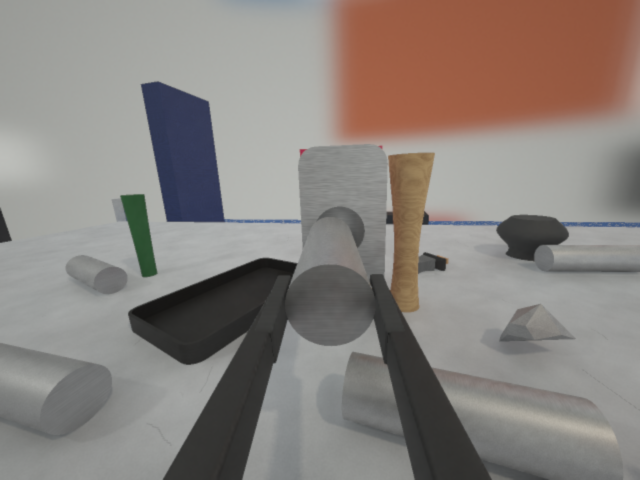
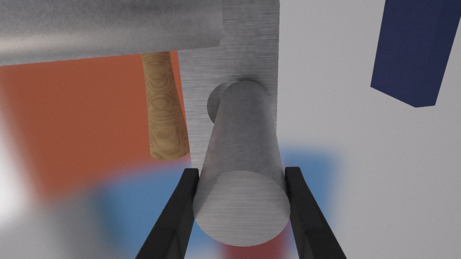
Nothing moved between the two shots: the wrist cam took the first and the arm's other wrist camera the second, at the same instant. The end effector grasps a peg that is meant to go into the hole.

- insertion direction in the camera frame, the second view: [0.06, -0.43, 0.90]
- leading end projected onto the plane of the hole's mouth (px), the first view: (330, 237)
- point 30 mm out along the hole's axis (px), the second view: (232, 127)

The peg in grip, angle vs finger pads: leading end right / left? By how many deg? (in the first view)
left, 1°

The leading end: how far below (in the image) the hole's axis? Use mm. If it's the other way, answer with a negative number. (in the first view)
4.0

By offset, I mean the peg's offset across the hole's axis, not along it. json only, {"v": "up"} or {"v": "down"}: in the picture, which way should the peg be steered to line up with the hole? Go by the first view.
{"v": "up"}
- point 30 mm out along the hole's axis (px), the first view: (341, 242)
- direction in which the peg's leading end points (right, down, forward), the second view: [0.06, -0.43, 0.90]
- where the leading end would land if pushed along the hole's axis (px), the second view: (245, 102)
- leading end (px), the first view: (330, 238)
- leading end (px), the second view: (244, 104)
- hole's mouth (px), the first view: (339, 231)
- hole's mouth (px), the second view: (234, 107)

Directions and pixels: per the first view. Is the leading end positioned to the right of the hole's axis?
no

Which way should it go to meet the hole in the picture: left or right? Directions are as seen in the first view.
Right

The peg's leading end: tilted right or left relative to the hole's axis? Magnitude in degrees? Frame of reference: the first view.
0°
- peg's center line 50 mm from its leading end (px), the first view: (330, 261)
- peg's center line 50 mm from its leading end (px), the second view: (243, 140)

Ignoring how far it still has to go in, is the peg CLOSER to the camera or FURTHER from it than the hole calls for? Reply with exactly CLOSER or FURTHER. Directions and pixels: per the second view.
CLOSER

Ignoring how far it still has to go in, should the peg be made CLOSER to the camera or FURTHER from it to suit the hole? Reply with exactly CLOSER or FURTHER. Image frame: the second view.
FURTHER
